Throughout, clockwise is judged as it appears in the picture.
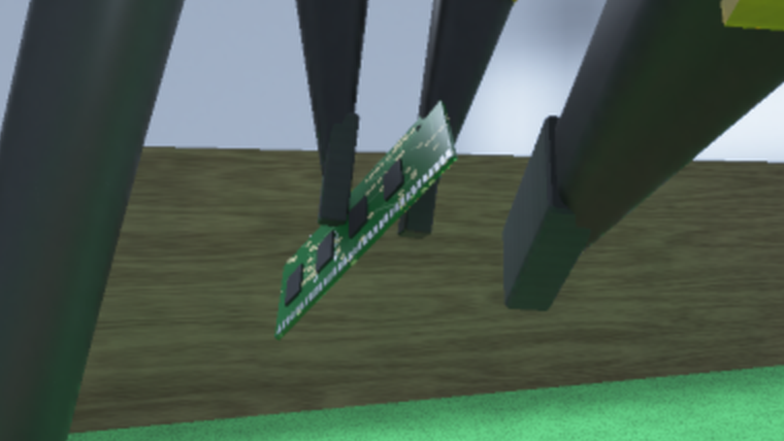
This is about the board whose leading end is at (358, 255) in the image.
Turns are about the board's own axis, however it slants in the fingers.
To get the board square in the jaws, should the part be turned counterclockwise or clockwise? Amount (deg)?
counterclockwise, 31.9 degrees
